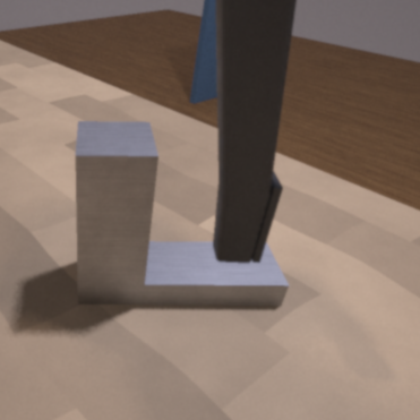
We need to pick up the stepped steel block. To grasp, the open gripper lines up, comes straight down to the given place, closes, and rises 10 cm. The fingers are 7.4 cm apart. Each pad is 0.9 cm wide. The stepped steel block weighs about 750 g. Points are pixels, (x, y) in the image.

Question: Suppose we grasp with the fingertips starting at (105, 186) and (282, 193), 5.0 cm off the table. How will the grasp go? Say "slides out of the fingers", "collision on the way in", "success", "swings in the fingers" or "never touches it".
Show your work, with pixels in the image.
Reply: Way in: a finger hits the stepped steel block at (101, 138).
Answer: collision on the way in
